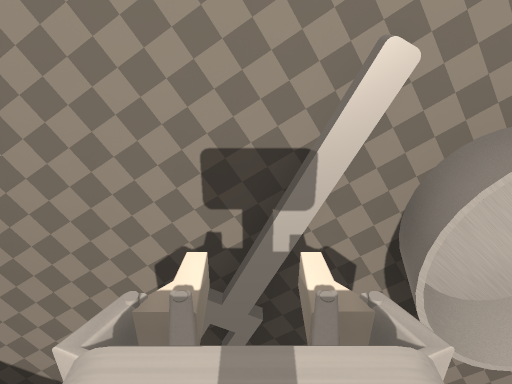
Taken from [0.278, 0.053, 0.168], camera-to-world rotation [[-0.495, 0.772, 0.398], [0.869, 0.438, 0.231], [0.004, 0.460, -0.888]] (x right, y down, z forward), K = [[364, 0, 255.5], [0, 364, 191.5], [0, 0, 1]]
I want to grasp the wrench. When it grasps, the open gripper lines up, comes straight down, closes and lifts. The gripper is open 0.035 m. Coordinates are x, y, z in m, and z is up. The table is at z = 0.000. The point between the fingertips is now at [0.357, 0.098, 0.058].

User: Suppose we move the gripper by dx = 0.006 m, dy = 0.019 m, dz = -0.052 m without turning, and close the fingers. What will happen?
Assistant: It's held firmly, and lifts cleanly.

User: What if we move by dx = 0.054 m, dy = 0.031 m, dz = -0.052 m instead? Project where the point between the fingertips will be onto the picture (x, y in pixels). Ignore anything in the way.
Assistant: [253, 295]

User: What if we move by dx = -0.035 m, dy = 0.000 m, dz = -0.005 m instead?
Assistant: [302, 192]

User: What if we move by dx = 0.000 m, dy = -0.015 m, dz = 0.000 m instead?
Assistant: [219, 253]

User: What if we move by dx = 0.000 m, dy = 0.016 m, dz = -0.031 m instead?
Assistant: [283, 240]

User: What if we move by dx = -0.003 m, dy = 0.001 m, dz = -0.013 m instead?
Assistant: [259, 244]

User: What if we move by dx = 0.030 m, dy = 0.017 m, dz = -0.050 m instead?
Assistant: [253, 259]
